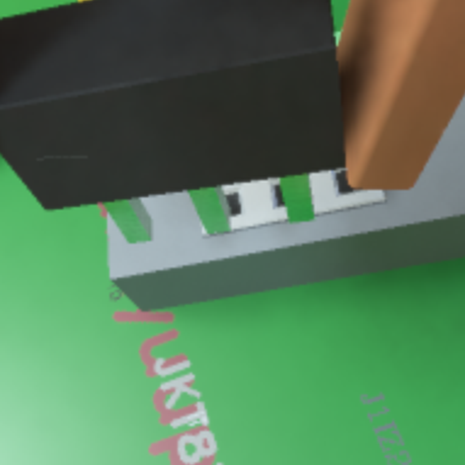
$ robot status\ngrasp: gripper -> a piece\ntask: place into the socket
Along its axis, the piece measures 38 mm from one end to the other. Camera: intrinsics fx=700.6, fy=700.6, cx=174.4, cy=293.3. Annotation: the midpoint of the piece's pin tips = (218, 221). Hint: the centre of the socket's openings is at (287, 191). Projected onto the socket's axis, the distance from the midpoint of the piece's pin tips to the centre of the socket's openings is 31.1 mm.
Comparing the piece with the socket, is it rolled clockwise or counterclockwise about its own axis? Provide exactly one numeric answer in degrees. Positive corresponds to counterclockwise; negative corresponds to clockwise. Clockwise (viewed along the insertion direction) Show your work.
Across its lower end, its midline runs from (129, 233) to (313, 209)
Matched to the socket, that would run from (129, 238) to (313, 204)
So it's rolled about 4° clockwise
Final answer: -4
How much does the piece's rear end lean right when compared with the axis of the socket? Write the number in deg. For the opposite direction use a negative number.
2
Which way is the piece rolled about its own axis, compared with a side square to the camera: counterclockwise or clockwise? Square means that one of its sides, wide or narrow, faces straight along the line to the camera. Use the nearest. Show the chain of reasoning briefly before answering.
Across its lower end, its midline runs from (129, 233) to (313, 209)
Square to the camera, that would run from (132, 257) to (307, 185)
So it's rolled about 18° clockwise
Final answer: clockwise
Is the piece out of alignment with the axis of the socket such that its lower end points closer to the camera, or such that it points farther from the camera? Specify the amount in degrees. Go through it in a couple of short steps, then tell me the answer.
Lower end at (218, 221)
30 mm back along its center line: (162, 83)
If it were straight, that would be at (157, 100)
The difference has a component of 14.8 px farther from the camera
At about 7.29 px/mm, that's 14.8 / 7.29 = 2.0 mm
Its rear end leans asin(2.0 / 30) = 4° that way, so its lower end points closer to the camera
Final answer: closer, 4°
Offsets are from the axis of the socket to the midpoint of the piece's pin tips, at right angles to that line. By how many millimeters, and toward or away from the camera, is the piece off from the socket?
18.1 mm toward the camera.
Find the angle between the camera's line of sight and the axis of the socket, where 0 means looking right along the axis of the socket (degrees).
29°
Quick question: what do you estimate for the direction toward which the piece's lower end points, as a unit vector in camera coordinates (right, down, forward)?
[0.26, 0.42, 0.87]
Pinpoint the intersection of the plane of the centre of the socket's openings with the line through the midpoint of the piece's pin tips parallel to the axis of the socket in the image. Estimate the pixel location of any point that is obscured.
(255, 294)
